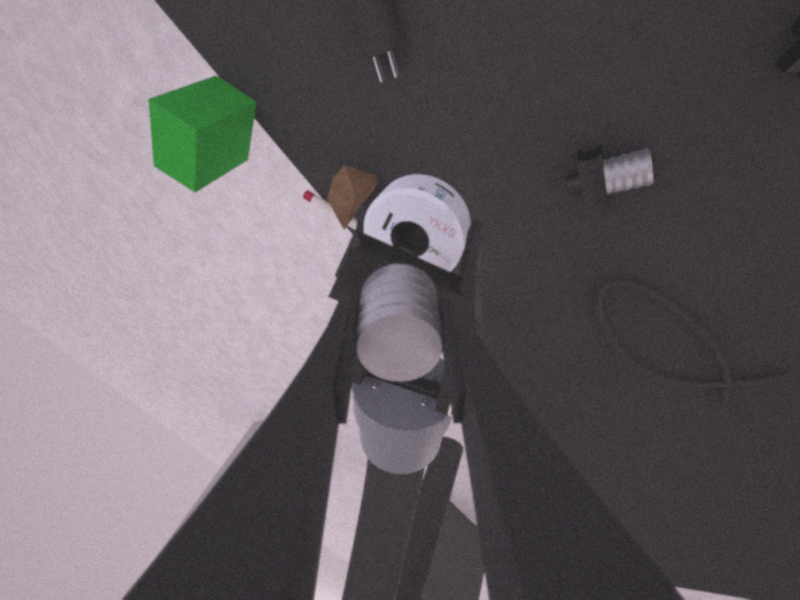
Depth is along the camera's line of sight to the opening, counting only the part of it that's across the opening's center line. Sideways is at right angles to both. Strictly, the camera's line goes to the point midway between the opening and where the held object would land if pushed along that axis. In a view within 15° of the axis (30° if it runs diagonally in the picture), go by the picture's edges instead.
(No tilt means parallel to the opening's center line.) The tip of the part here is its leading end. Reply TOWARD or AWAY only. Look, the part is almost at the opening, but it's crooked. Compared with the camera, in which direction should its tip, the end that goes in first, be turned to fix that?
TOWARD
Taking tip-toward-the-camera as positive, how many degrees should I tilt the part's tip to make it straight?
16 degrees
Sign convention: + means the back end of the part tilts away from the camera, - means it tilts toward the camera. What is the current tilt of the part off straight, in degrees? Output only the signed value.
-16
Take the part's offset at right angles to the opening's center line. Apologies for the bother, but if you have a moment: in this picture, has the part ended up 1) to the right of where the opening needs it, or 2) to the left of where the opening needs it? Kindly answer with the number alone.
1
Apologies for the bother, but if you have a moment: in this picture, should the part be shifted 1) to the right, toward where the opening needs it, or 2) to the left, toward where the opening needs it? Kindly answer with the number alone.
2
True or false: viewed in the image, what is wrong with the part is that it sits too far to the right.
True
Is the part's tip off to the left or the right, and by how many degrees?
The left, 13°
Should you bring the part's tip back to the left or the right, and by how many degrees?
The right, 13°
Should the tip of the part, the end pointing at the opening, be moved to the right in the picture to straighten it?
Yes
